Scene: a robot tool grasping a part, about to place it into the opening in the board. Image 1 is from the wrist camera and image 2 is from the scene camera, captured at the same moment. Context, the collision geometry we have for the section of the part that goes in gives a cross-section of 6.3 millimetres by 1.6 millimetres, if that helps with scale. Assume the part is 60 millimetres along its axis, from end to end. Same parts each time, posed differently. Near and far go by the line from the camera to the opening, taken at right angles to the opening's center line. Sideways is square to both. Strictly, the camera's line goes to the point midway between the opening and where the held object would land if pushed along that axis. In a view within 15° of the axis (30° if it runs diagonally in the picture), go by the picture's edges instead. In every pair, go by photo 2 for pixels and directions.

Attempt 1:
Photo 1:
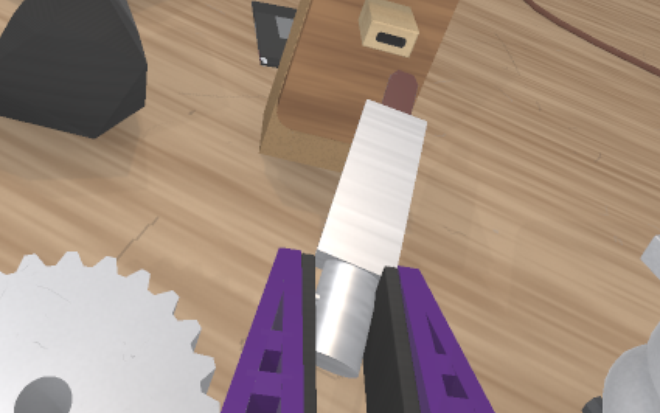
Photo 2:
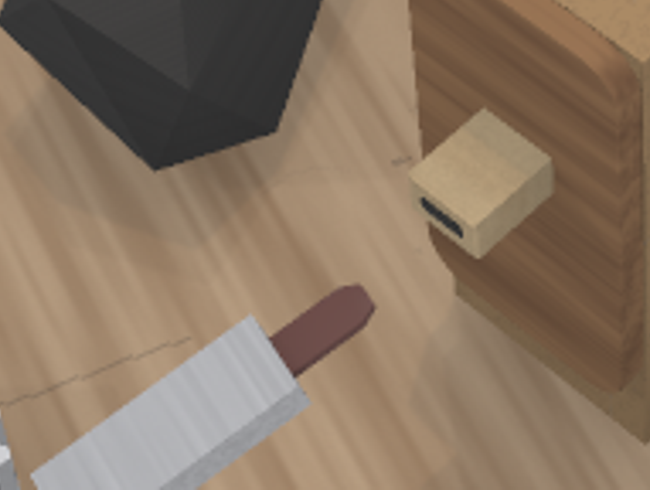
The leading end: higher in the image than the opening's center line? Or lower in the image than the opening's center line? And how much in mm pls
lower, 1.3 mm

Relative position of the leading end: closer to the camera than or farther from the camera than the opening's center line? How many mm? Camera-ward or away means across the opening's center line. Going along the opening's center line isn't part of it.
closer, 0.7 mm
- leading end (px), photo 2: [368, 295]
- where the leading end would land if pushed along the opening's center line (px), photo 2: [449, 223]

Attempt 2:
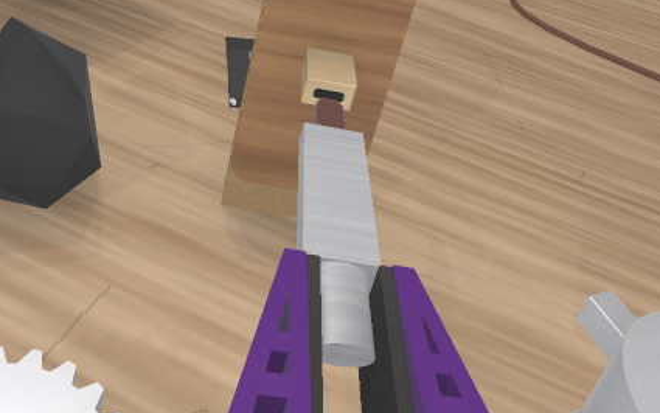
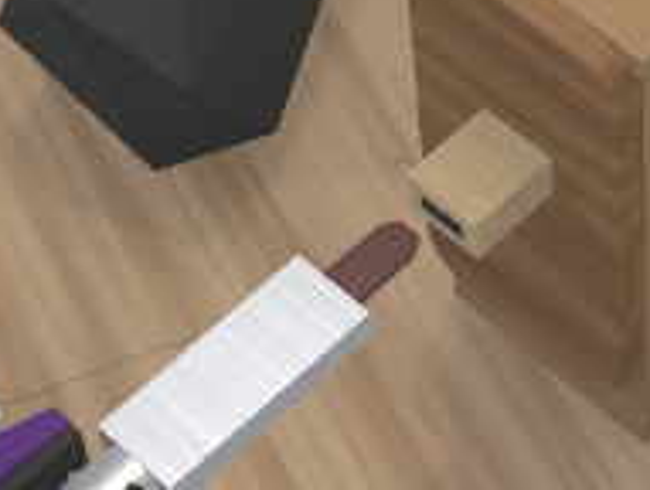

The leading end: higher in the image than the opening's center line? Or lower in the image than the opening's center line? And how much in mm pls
higher, 1.4 mm

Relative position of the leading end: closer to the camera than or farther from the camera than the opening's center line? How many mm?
closer, 1.4 mm
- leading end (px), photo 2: [410, 229]
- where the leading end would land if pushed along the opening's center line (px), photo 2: [437, 205]
